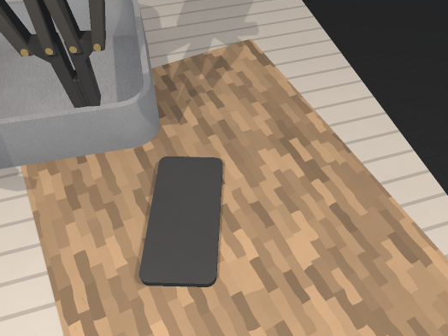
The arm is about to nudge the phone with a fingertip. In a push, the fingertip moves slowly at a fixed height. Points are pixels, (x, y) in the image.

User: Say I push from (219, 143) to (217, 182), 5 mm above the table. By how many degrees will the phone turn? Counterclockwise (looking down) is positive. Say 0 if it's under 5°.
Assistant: -8
